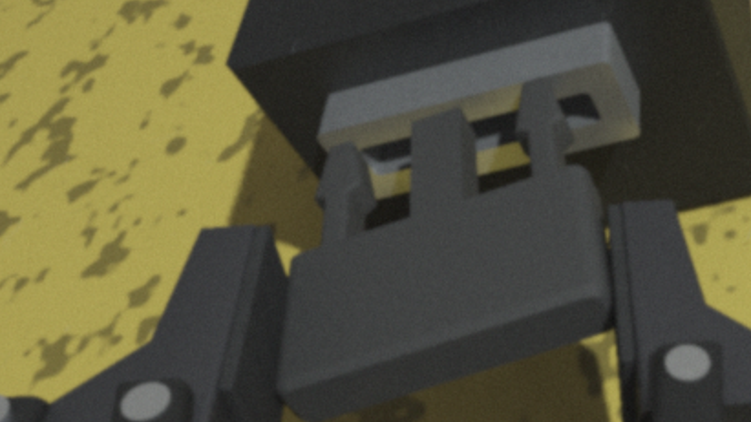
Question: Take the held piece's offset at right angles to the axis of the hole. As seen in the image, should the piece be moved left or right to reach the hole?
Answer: Right
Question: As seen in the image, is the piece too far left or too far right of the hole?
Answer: Too far left
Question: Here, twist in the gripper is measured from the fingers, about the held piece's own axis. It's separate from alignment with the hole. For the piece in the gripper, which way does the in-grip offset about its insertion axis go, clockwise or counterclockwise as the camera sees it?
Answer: counterclockwise
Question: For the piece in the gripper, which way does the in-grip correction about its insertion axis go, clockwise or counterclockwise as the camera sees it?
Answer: clockwise
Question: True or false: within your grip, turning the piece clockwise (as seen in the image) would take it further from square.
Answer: False
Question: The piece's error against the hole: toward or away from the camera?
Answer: Toward
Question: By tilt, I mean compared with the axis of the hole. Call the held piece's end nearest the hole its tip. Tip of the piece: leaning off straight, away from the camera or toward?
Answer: Away
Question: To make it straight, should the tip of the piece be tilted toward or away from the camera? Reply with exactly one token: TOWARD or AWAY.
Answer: TOWARD
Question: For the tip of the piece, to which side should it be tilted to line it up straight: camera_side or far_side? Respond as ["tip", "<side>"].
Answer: ["tip", "camera_side"]
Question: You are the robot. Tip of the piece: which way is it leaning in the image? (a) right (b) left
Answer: b
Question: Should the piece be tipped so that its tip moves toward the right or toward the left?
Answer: Its tip should move toward the right.
